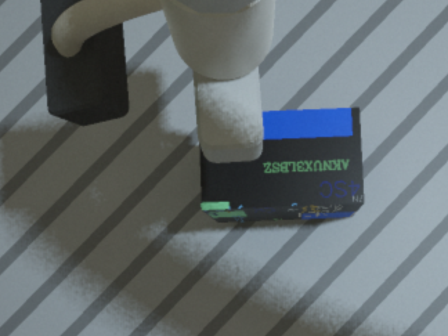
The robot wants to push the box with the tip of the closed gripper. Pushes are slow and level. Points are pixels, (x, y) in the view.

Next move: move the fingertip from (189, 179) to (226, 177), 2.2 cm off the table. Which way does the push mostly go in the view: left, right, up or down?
right

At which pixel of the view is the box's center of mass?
(282, 170)

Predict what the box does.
It slides along with almost no turn.
